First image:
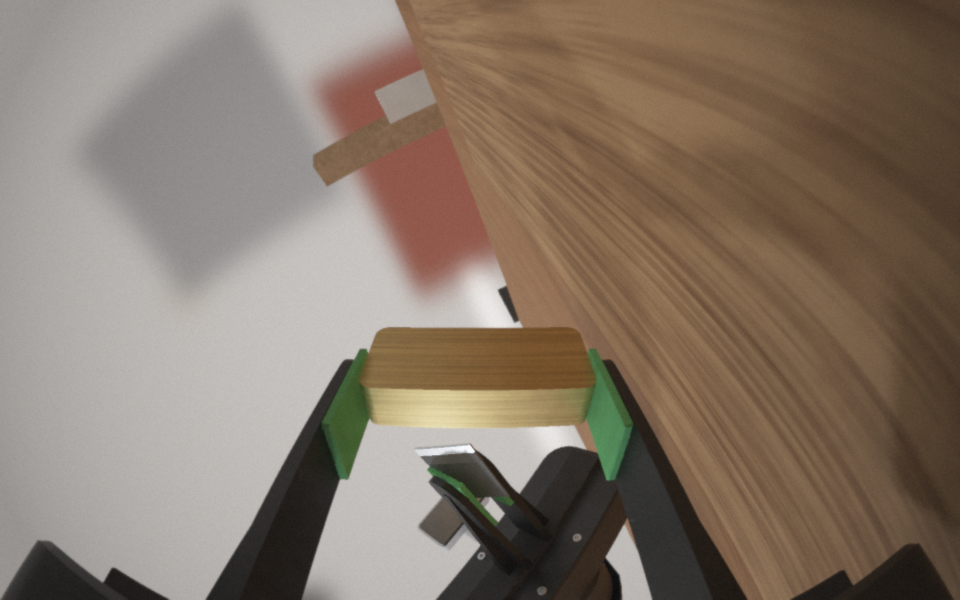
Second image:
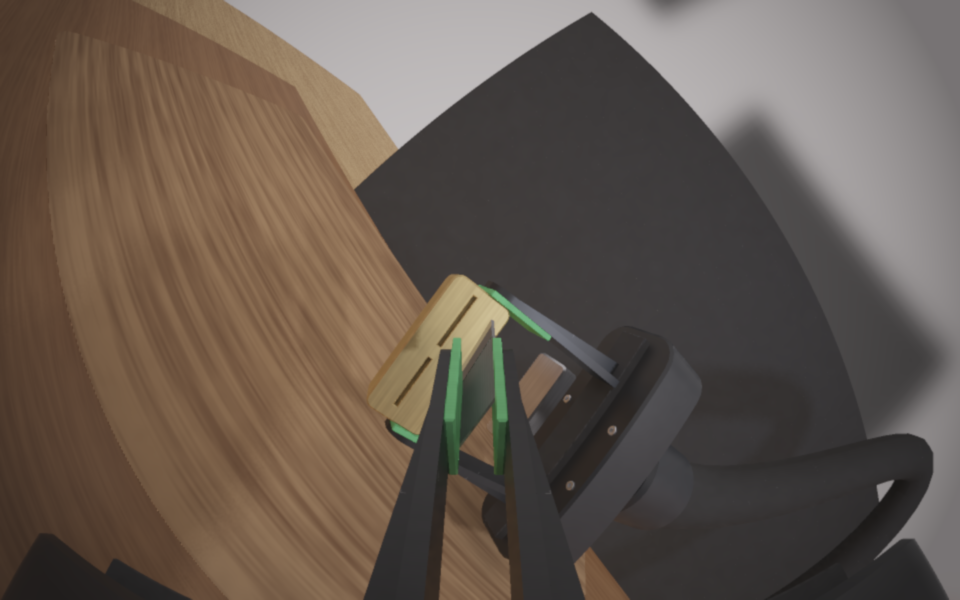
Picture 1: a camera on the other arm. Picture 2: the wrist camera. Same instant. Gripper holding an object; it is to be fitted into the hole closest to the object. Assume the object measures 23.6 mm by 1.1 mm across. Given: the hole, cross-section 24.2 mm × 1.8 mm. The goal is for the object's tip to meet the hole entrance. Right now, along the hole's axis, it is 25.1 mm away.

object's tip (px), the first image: [441, 446]
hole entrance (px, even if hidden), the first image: [427, 388]
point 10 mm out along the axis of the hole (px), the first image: [429, 409]
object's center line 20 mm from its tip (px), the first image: [465, 476]
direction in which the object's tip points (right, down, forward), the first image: [-0.41, -0.81, -0.43]
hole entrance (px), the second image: [457, 321]
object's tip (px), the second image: [475, 347]
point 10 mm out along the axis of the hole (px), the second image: [461, 325]
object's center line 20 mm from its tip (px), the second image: [474, 384]
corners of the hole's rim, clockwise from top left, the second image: [473, 295], [477, 298], [440, 347], [437, 344]
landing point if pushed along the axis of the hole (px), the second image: [461, 334]
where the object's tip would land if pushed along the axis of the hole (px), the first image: [435, 398]

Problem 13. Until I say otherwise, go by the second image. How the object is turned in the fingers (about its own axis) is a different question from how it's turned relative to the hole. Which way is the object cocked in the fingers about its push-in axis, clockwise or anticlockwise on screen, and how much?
clockwise, 28°

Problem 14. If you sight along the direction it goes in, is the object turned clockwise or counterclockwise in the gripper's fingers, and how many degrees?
Clockwise, 28 degrees

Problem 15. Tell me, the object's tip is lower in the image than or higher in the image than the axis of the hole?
lower

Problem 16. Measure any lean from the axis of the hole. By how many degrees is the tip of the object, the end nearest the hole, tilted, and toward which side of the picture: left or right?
13° to the right

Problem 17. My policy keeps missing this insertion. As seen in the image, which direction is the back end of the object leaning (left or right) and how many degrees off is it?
Left, 13 degrees

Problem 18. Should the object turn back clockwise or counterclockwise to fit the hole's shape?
clockwise

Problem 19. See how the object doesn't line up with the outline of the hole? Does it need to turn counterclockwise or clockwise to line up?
clockwise

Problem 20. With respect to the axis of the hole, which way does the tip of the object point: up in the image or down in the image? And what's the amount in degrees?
20 degrees up

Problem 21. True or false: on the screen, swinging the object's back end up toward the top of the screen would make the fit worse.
False

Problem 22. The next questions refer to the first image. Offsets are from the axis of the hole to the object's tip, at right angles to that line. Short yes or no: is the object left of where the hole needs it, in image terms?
No

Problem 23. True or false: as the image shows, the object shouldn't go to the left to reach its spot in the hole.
False

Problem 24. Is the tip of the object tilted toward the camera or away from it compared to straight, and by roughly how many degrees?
Away from the camera, 7°

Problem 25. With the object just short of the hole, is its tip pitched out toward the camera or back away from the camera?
Back away from the camera
